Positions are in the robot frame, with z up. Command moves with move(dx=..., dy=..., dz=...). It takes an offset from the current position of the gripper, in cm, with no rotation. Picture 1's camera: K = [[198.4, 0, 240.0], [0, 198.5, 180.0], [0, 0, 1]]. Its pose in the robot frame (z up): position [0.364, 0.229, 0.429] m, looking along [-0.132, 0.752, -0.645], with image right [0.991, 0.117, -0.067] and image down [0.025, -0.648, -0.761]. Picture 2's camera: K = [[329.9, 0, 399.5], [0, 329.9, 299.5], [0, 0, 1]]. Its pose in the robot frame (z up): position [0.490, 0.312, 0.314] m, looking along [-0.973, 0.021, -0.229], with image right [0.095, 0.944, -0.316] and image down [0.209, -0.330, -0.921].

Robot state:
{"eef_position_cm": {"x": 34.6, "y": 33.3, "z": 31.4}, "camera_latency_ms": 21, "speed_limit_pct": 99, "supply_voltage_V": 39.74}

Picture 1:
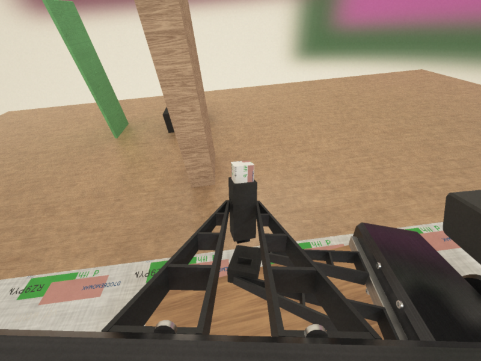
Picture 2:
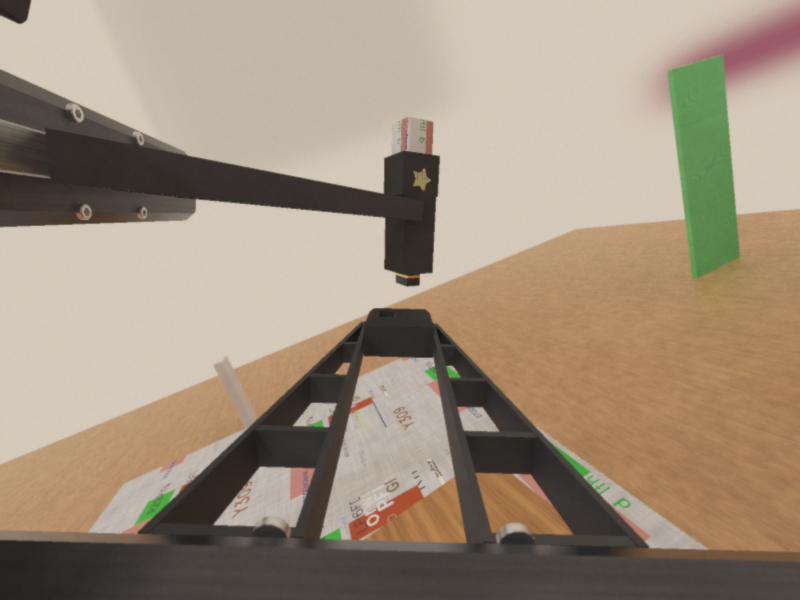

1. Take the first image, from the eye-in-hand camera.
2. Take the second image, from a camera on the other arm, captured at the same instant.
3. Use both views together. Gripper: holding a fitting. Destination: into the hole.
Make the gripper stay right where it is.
move(dx=0.0, dy=0.0, dz=0.0)

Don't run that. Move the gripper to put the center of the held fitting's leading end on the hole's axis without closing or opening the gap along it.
move(dx=0.2, dy=-0.9, dz=0.3)
